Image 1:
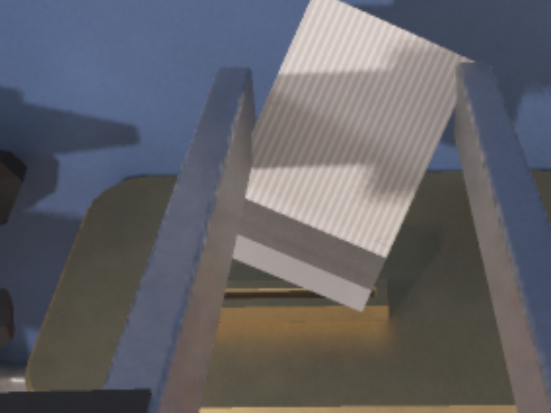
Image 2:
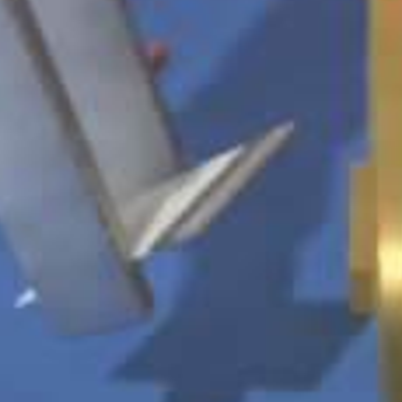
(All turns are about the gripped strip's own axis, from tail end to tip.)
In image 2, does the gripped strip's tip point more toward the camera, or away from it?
Toward

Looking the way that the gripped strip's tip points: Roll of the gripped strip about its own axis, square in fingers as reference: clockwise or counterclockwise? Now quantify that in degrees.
4.8° counterclockwise

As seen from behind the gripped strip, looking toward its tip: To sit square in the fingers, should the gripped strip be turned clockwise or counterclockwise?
Clockwise

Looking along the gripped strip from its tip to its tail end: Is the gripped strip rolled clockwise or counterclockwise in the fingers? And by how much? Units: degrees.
4.8° clockwise
